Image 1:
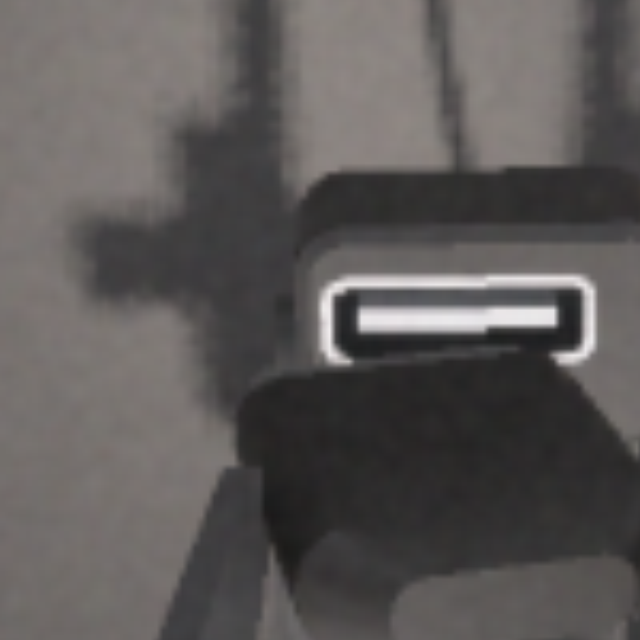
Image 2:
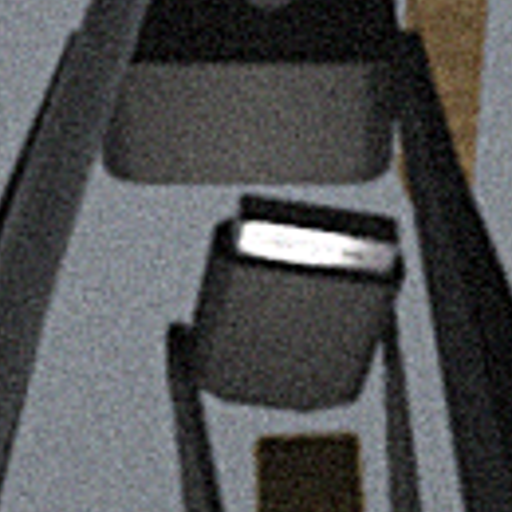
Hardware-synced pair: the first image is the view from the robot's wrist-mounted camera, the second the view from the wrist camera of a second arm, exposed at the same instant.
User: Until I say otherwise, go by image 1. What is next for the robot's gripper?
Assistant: Tilt the held plug's back end 12° to the left, pivoting on its tip. Shift the held plug 8.0 mm to the right and 1.8 mm away from the viewer. Then push it straight in.
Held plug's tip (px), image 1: (389,389)
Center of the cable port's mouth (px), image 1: (459,321)
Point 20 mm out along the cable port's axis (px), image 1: (470,391)
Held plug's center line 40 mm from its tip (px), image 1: (498,575)
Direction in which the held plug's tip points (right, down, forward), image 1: [-0.28, -0.47, 0.84]
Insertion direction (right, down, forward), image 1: [-0.08, -0.47, 0.88]
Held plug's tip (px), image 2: (320,218)
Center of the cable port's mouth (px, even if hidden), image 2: (270,121)
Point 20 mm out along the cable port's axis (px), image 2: (271,215)
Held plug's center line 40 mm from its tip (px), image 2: (271,374)
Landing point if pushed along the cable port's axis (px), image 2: (323,117)
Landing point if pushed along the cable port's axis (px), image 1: (385,313)
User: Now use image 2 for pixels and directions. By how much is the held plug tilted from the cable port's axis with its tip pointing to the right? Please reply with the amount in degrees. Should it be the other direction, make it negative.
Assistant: 12
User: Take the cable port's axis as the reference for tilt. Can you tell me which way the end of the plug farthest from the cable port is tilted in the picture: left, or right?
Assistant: Left
